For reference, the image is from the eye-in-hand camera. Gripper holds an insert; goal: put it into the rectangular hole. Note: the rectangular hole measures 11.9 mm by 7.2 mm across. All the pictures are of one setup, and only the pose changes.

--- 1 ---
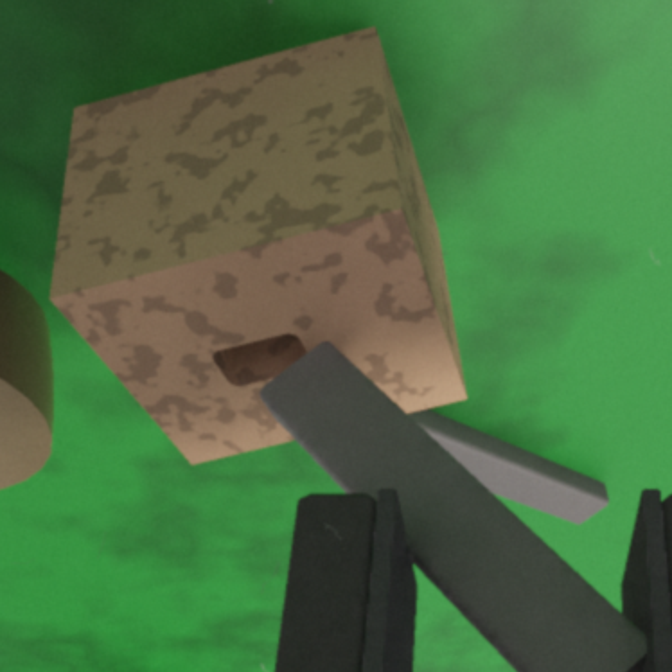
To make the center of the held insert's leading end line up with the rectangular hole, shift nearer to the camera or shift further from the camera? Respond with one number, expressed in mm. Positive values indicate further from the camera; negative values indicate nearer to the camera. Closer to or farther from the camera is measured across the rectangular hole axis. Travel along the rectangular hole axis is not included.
1

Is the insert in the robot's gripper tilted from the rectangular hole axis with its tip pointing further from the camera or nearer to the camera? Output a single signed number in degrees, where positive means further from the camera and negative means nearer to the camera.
11.5

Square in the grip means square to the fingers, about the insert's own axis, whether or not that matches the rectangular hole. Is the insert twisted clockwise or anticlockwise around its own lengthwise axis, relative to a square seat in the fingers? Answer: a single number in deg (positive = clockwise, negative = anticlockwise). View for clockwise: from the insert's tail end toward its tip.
-12.4
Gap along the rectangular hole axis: 4 mm

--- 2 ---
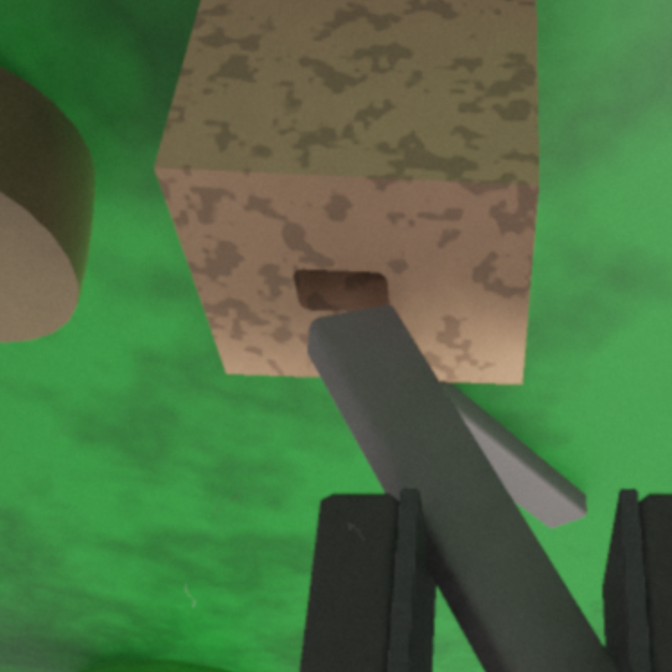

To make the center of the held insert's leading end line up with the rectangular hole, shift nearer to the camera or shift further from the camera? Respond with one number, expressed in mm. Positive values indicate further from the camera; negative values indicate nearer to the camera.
-1

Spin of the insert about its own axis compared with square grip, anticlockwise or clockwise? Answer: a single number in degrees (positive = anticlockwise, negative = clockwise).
-17.2
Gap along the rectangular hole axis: 5 mm
